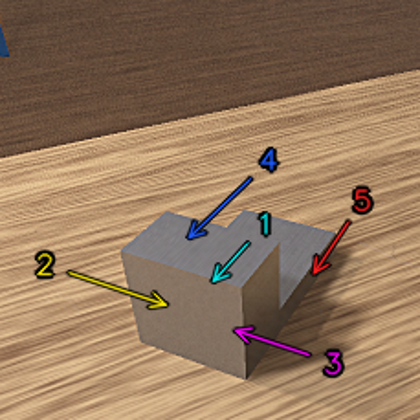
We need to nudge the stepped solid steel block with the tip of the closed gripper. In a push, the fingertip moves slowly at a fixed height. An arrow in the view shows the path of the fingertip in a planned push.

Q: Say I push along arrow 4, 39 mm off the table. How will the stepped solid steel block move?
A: It slides, and turns counterclockwise by about 15° (seen from above).
